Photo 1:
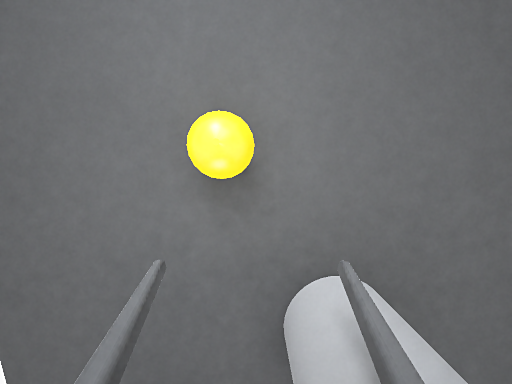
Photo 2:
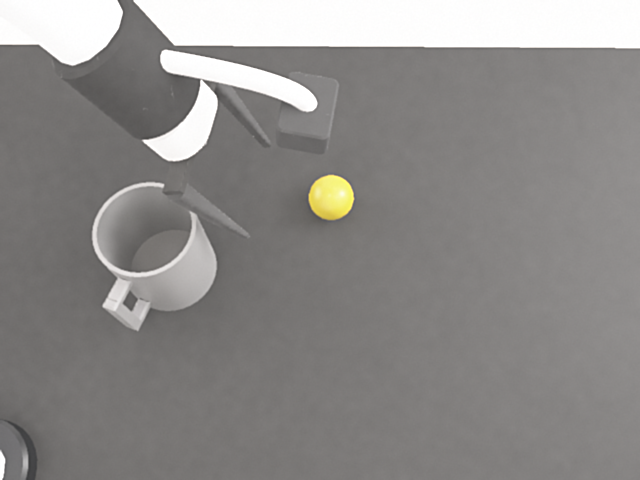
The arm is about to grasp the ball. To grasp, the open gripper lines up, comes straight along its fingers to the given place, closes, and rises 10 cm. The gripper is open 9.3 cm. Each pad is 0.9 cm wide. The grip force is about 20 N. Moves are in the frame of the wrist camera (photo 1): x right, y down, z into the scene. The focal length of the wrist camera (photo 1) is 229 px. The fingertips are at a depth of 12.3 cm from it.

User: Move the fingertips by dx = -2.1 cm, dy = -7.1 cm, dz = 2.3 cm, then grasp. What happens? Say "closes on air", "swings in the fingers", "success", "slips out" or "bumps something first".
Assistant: success

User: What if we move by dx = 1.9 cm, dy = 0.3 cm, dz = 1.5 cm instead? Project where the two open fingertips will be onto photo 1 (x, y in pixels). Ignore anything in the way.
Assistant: (206, 261) and (360, 262)

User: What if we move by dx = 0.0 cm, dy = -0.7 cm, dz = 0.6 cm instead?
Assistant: (169, 247) and (334, 249)
